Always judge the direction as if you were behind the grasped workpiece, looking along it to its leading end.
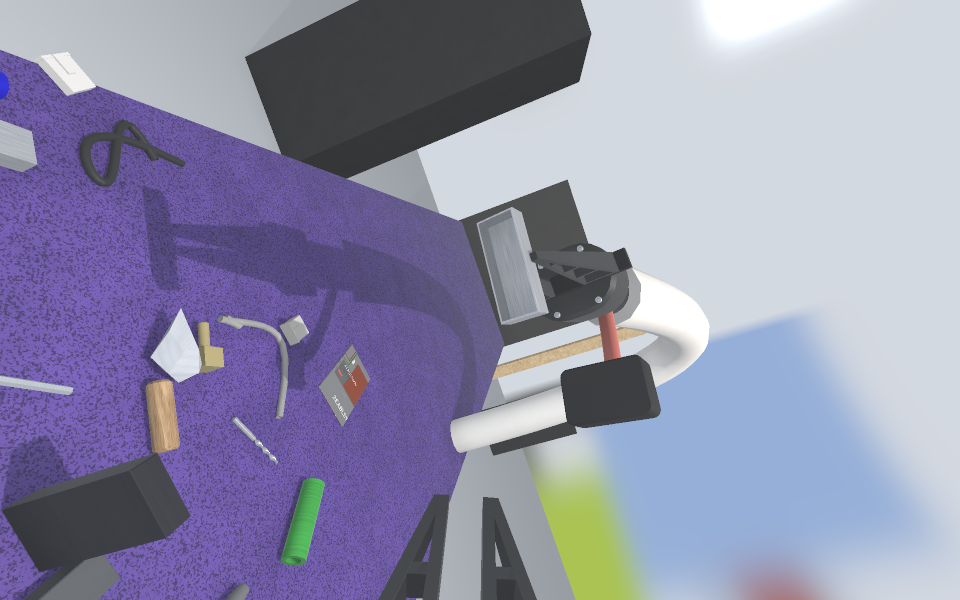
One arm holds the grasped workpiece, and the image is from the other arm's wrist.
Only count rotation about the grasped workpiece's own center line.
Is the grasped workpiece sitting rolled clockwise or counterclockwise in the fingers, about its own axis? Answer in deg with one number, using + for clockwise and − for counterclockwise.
-3
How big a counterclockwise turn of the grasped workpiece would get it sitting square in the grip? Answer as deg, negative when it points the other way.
-3
